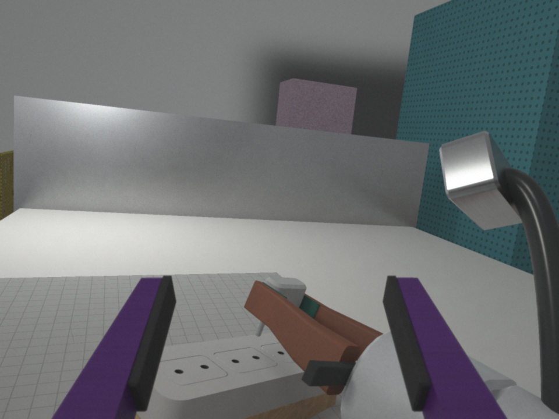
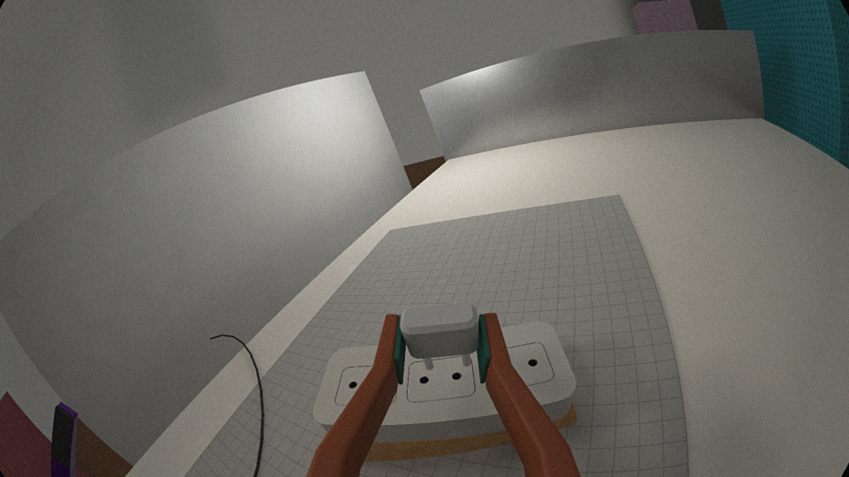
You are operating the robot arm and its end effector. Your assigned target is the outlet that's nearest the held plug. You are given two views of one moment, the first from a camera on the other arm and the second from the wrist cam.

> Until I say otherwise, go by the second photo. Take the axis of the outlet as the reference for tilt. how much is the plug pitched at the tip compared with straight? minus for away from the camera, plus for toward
-9°

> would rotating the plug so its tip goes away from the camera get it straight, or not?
no

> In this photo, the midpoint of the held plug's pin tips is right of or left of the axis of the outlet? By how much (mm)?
right, 5.9 mm

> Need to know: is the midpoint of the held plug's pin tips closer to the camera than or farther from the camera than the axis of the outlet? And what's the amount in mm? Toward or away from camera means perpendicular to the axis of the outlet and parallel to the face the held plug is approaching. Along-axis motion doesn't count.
closer, 9.3 mm

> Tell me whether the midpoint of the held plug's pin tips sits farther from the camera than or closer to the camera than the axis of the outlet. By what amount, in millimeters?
closer, 9.3 mm

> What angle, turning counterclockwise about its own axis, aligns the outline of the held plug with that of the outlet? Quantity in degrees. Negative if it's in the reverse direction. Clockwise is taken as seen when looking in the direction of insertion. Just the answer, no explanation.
1

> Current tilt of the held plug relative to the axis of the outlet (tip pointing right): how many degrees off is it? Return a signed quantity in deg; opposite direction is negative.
-1
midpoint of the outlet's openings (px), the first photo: (245, 359)
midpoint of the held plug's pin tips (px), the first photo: (267, 334)
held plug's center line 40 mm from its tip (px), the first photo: (287, 282)
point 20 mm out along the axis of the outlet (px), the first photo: (251, 332)
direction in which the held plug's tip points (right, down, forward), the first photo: [-0.34, 0.93, 0.14]
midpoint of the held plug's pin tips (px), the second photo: (448, 365)
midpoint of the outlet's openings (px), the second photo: (440, 378)
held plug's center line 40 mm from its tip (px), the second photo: (438, 316)
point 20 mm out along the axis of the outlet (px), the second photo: (434, 356)
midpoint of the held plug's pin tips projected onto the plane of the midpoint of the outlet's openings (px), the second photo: (453, 387)
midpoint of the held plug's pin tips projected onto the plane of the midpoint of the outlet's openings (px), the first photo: (261, 363)

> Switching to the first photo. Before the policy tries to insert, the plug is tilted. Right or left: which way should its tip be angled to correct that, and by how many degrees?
Right, 8 degrees

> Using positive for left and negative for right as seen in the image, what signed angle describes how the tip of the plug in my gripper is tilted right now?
8°
